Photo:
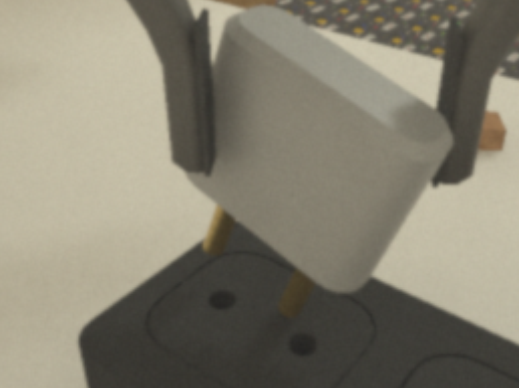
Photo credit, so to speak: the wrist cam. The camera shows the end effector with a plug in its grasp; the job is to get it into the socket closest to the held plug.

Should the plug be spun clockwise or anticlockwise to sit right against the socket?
clockwise
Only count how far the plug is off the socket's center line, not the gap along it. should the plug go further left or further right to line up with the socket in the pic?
further right
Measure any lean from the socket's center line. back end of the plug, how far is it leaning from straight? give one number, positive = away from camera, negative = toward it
-11°
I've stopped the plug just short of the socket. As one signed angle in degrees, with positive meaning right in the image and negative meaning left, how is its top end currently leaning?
16°
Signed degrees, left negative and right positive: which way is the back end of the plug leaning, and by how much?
+16°
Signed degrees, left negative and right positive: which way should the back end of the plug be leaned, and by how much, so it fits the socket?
-16°
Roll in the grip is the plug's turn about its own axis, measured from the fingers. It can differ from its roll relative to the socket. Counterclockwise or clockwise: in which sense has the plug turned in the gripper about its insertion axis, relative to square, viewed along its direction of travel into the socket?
Clockwise
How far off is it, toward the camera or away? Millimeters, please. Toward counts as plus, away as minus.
-6.9 mm
